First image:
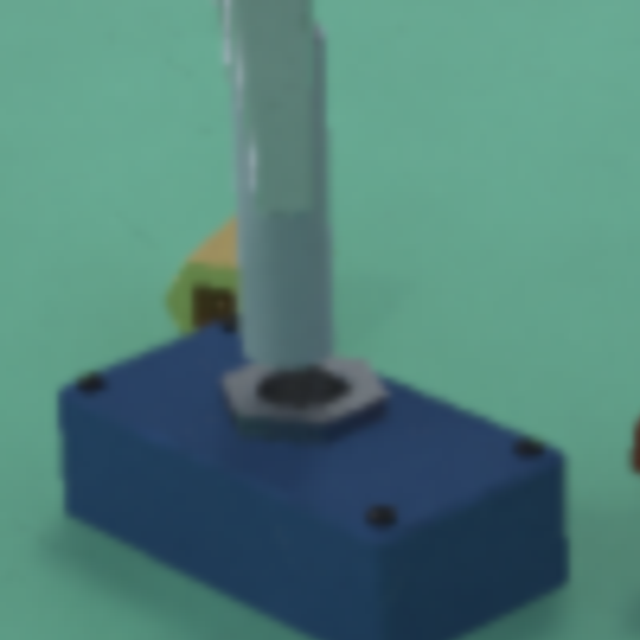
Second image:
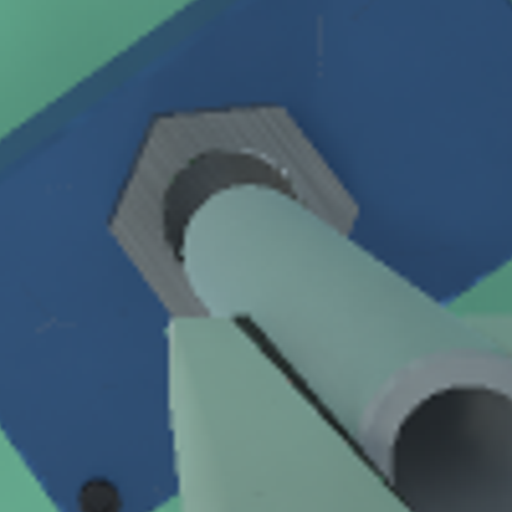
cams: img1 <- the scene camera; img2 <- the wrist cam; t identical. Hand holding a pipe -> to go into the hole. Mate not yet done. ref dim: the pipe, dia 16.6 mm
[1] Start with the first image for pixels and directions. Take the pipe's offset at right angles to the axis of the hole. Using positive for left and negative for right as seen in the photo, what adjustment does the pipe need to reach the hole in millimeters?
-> -2 mm
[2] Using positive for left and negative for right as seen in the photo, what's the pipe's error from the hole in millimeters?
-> +2 mm
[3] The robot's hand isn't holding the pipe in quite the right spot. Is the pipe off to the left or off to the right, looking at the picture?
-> It's off to the left.
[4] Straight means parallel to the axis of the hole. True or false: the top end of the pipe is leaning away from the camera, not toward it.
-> False
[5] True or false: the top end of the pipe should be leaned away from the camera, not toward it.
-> True
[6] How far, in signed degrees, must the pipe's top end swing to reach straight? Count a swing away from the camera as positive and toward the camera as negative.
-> +2°
